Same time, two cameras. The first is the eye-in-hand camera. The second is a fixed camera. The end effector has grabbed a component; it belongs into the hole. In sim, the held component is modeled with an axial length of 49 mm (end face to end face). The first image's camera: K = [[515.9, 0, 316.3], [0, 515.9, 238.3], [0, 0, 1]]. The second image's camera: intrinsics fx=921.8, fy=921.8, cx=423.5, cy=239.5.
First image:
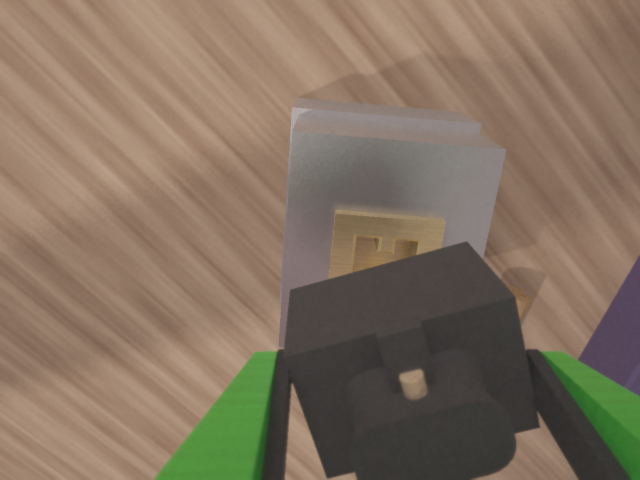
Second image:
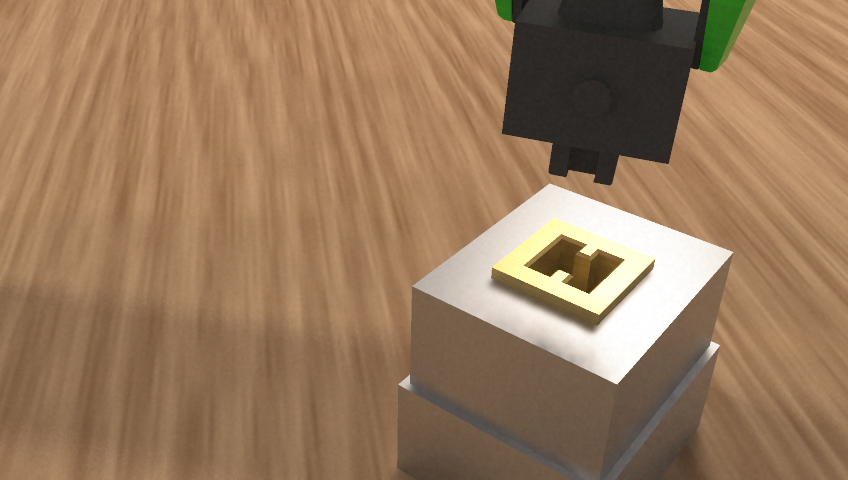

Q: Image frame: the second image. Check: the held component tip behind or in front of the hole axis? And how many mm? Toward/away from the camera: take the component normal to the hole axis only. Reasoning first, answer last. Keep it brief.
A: The second image: leading end at (583, 166), hole at (574, 262)
The first image: leading end at (385, 297), hole at (383, 268)
Let g be the gap along the axis, d the offset away from the second image's camera, and s the offset to the right in the second image
s ≈ -1.0 mm
In the second image it looks 22.6 mm out along the axis: 0.83 g + 0.56 d = 22.6
In the first image it looks 6.4 mm out along the axis: 0.42 g - 0.9 d - 0.07 s = 6.4
Solving: g = 24.3 mm, d = 4.3 mm
=> Behind, 4.3 mm
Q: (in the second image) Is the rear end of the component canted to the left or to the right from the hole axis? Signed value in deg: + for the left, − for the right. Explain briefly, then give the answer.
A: Leading end at (583, 166)
30 mm back along its center line: (605, 44)
If it were straight, that would be at (600, 45)
The difference has a component of 4.7 px to the right
At about 4.68 px/mm, that's 4.7 / 4.68 = 1.0 mm
Its rear end leans asin(1.0 / 30) = 2° that way, so its leading end points to the left
=> -2
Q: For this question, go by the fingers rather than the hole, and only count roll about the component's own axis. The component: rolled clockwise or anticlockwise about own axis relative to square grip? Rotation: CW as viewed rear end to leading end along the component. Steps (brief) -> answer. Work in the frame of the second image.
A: Across its leading end, its midline runs from (554, 161) to (613, 172)
Square in the fingers, that would run from (557, 157) to (611, 175)
So it's rolled about 16° anticlockwise
=> Anticlockwise
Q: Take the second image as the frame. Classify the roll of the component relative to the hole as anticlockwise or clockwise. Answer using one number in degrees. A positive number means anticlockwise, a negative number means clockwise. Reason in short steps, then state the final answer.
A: Across its leading end, its midline runs from (554, 161) to (613, 172)
Matched to the hole, that would run from (558, 157) to (610, 176)
So it's rolled about 21° anticlockwise
=> 21
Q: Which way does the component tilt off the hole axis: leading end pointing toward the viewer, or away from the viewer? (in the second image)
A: Toward
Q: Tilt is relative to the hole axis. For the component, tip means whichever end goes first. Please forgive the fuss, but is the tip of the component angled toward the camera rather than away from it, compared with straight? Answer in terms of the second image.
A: Yes
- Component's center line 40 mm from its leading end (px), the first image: (419, 408)
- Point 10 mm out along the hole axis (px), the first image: (387, 284)
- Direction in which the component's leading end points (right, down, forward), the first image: [-0.01, -0.32, 0.95]
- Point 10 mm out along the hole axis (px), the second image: (579, 228)
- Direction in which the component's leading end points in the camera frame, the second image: [-0.06, 0.84, 0.53]
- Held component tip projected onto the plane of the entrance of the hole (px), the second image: (572, 252)
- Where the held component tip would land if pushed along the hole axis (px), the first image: (375, 256)
